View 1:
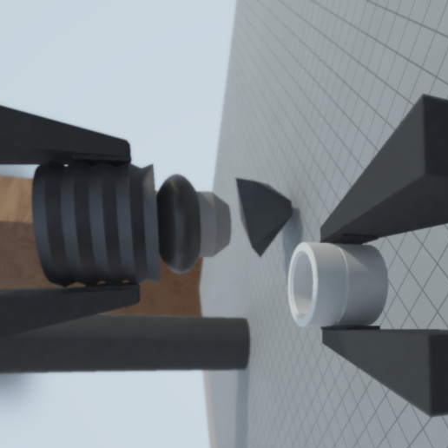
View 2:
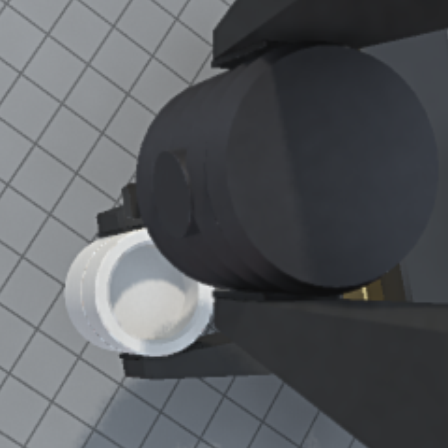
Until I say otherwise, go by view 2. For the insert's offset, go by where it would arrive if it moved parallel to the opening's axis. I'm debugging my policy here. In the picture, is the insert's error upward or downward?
Upward
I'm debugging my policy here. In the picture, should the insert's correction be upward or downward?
Downward
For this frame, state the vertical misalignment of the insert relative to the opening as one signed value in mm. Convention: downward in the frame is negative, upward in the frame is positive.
+18.4 mm
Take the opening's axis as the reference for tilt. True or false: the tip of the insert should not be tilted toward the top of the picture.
True
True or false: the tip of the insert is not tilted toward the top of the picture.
False
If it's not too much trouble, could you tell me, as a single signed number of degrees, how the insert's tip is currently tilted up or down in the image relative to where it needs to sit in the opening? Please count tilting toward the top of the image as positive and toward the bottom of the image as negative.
+3°
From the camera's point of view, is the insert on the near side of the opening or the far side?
The near side.
